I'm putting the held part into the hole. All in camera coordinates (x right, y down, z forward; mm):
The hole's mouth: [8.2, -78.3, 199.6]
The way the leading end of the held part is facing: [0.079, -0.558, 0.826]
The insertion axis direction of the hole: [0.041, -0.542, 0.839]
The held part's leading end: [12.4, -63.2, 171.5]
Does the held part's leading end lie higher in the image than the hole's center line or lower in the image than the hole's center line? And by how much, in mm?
higher, 2.6 mm
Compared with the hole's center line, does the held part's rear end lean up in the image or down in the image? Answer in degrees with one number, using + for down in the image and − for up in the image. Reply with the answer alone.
+1
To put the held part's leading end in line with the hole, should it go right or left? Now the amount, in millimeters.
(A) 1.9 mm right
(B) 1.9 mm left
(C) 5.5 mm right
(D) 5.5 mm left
D
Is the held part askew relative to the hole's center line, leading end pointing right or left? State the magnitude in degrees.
right, 2 degrees
